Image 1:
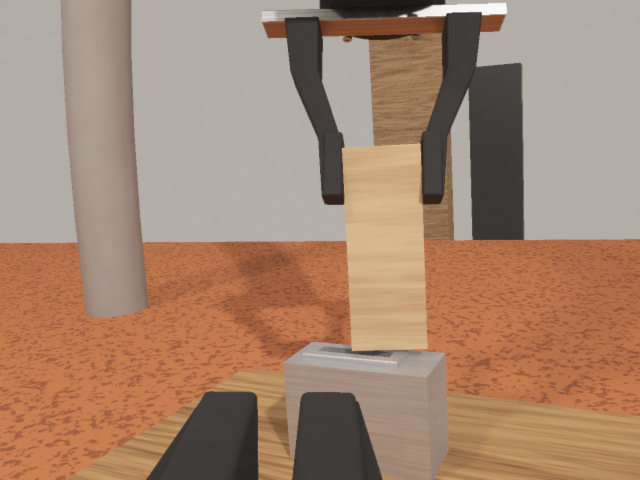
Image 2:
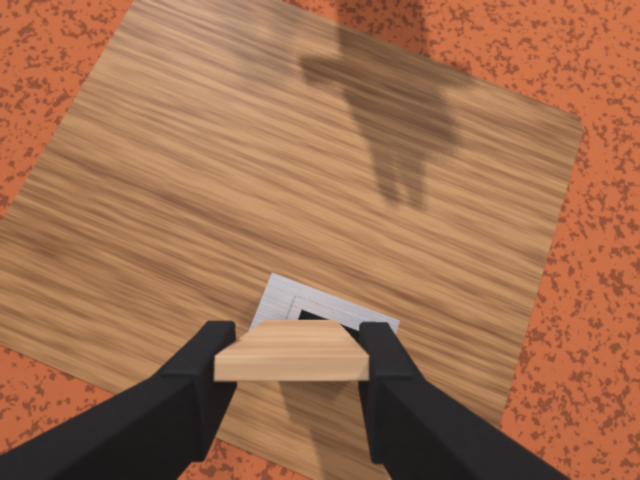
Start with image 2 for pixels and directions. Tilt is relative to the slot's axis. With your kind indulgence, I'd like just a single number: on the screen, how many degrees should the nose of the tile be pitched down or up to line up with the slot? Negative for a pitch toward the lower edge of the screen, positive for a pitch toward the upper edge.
-2°

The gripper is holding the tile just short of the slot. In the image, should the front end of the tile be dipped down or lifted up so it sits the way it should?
down

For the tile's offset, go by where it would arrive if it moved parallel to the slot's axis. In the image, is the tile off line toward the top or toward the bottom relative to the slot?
Toward the top

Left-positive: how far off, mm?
16 mm

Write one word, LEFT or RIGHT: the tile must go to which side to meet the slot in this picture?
RIGHT

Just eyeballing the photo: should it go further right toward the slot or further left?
It should go further right.

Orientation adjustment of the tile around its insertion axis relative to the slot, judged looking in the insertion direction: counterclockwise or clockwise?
clockwise

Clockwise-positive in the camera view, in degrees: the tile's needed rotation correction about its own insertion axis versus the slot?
20°
